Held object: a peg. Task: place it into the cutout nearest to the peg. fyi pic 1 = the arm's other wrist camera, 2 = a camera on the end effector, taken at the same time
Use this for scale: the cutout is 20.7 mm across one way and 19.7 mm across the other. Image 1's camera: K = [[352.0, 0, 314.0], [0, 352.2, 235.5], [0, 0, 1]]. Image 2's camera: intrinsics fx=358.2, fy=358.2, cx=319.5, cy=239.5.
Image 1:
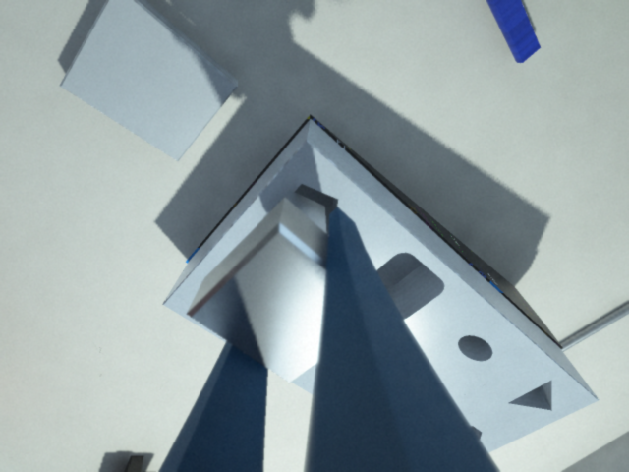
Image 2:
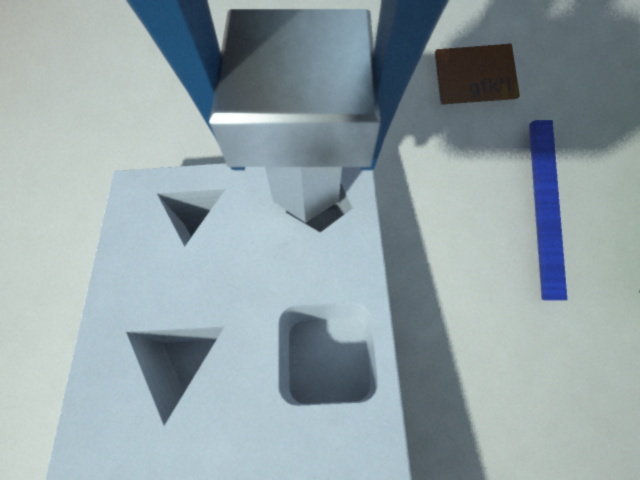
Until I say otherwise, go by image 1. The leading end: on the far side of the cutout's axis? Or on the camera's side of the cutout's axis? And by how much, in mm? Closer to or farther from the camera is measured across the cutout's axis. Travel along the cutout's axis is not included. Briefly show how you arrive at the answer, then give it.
Image 1: leading end at [296, 220], cutout at [309, 214]
Image 2: leading end at [305, 192], cutout at [318, 200]
Let g be the gap along the axis, d the offset away from image 1's camera, and s the offset to the right in image 1
s ≈ -4.0 mm
In image 1 it looks 2.3 mm out along the axis: 0.44 g + 0.9 d + 0.04 s = 2.3
In image 2 it looks 3.0 mm out along the axis: 0.5 g - 0.45 d - 0.74 s = 3.0
Solving: g = 1.8 mm, d = 1.9 mm
Answer: Far side, 1.9 mm
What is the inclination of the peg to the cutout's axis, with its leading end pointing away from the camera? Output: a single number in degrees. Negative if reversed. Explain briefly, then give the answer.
Leading end at [296, 220]
30 mm back along its center line: [290, 269]
If it were straight, that would be at [287, 273]
The difference has a component of 4.2 px towards the camera
At about 3.26 px/mm, that's 4.2 / 3.26 = 1.3 mm
Its tail end leans asin(1.3 / 30) = 2° that way, so its leading end points away from the camera
Answer: +2
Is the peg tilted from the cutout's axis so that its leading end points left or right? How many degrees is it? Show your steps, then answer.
Leading end at [296, 220]
30 mm back along its center line: [290, 269]
If it were straight, that would be at [287, 273]
The difference has a component of 2.6 px right
At about 3.99 px/mm, that's 2.6 / 3.99 = 0.7 mm
Its tail end leans asin(0.7 / 30) = 1° that way, so its leading end points left
Answer: Left, 1°
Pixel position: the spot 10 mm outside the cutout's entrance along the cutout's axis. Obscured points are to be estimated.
[307, 228]
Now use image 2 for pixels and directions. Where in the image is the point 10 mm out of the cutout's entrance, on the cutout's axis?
[316, 183]
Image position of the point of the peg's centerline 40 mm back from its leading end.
[299, 89]
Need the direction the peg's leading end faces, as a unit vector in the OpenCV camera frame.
[0.00, 0.41, 0.91]
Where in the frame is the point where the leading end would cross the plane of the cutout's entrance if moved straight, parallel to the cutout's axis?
[306, 195]
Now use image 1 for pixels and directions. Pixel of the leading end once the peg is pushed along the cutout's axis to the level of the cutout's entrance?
[296, 217]
